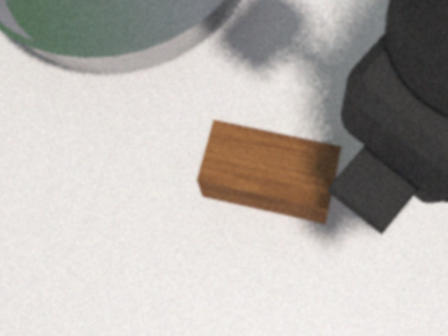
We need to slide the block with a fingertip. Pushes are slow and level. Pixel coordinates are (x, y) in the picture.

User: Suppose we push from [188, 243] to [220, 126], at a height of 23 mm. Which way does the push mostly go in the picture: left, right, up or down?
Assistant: up

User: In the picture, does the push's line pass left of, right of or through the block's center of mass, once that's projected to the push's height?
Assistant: Left of it

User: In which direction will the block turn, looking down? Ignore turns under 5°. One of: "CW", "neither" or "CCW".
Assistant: CW
